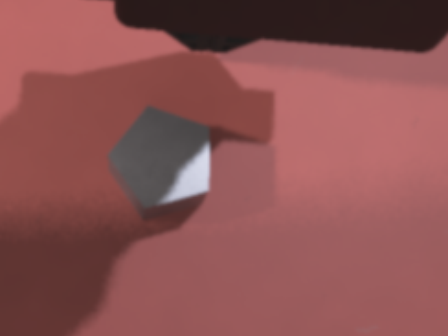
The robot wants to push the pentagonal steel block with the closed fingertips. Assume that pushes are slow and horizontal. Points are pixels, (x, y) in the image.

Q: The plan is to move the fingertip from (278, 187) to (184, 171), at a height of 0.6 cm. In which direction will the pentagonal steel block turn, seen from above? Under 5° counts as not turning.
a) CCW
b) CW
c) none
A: c

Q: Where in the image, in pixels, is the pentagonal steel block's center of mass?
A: (162, 165)

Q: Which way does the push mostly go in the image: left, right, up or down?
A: left
